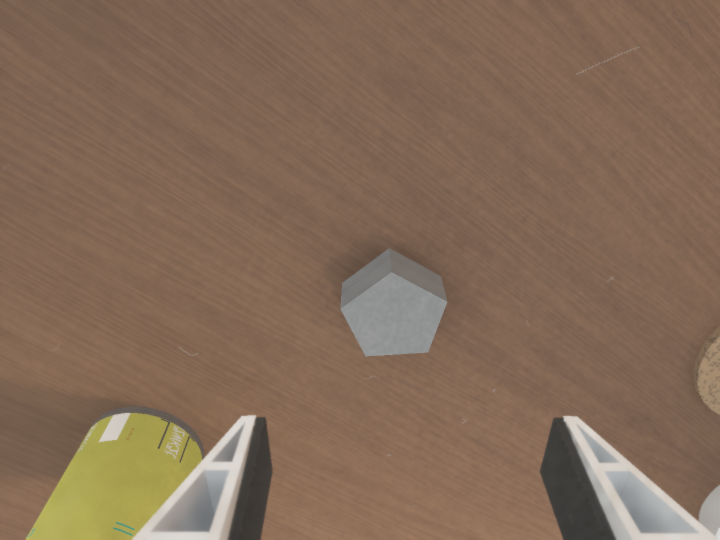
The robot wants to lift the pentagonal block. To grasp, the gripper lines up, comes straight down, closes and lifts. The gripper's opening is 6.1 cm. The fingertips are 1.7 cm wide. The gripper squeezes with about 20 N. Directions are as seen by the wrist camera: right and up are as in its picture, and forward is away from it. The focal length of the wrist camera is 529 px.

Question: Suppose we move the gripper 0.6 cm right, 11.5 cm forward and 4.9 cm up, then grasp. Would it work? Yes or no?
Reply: No

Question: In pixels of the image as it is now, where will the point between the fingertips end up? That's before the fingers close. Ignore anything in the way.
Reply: (397, 246)

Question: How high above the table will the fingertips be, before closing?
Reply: 0.8 cm
